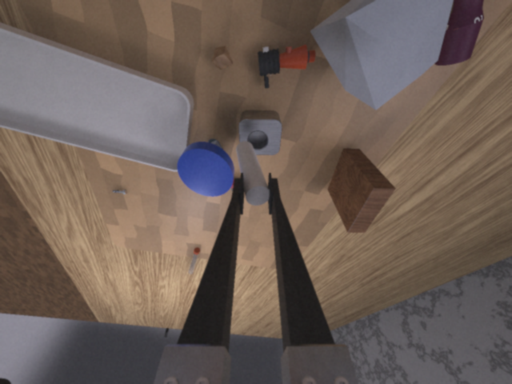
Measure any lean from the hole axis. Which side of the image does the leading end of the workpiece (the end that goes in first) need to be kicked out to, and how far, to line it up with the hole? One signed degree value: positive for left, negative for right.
-9.8°

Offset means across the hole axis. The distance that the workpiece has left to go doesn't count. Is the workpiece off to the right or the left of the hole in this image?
The left

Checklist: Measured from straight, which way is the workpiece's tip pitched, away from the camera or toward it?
The tip is pitched 2.6° away from the camera.

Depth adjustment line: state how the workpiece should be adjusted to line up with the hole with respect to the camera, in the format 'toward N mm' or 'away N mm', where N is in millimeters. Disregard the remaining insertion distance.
away 3.7 mm
